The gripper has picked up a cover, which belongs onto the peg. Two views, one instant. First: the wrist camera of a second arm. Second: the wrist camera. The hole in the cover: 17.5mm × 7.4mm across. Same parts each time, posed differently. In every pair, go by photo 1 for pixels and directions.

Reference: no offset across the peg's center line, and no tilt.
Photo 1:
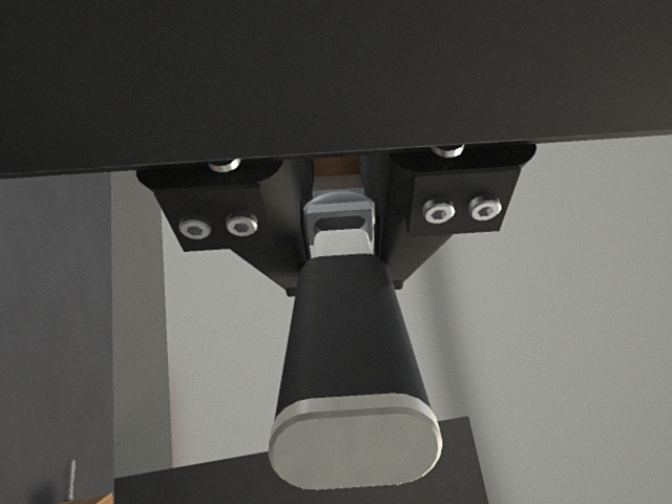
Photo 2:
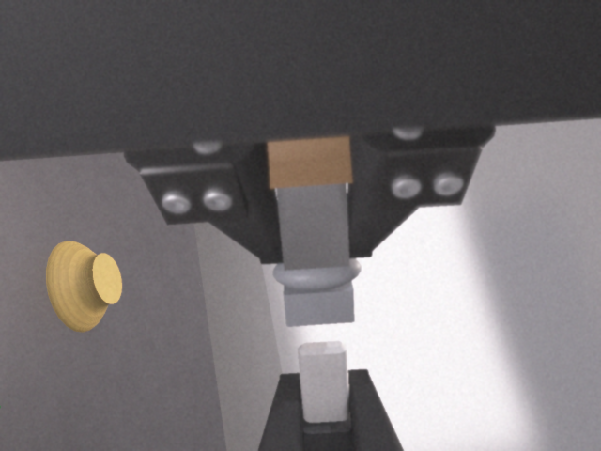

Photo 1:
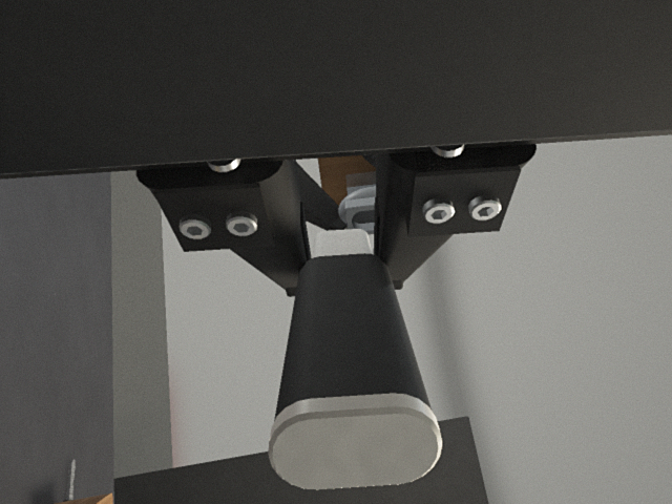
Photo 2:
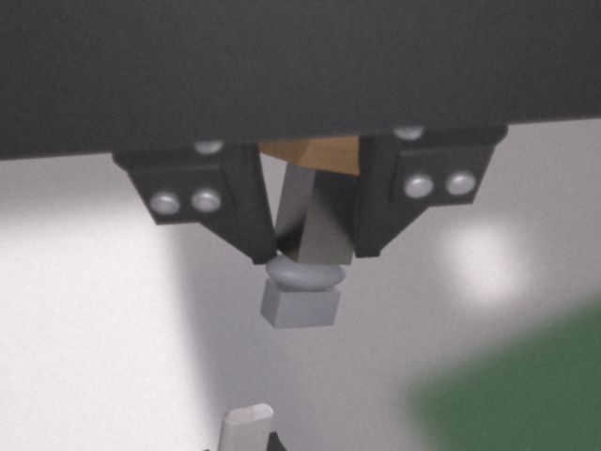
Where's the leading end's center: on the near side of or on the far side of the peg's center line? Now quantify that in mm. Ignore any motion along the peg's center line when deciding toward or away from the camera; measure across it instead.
4 mm to the far side
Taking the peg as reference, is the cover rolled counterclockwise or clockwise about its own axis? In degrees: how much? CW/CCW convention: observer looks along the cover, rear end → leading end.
3° clockwise
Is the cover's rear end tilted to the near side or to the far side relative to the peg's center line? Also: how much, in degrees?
0°
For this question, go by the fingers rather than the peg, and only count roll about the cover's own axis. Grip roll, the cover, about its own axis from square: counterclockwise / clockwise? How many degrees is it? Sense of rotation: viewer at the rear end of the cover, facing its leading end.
30° counterclockwise
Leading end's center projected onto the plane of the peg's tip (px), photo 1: (384, 243)
